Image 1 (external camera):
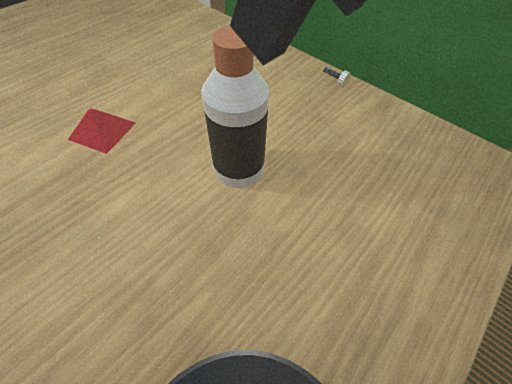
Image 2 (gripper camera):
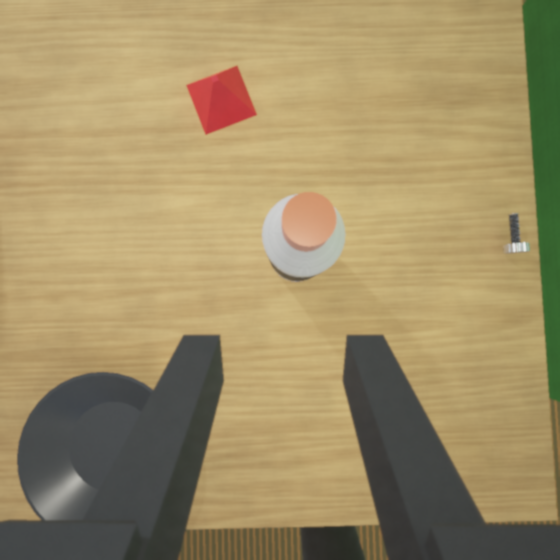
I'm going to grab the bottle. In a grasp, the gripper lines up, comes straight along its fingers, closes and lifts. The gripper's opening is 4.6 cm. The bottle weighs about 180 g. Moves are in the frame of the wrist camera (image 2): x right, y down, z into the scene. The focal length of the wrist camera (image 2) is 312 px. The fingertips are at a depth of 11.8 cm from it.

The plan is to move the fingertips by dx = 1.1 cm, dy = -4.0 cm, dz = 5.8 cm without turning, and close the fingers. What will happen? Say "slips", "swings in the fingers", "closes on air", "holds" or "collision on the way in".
slips

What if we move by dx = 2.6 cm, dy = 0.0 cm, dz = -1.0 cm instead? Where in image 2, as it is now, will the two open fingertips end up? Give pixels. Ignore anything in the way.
[290, 365] and [424, 365]

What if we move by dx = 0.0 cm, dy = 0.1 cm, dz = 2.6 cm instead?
[232, 346] and [332, 346]

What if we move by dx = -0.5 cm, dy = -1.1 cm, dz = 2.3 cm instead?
[221, 320] and [323, 320]
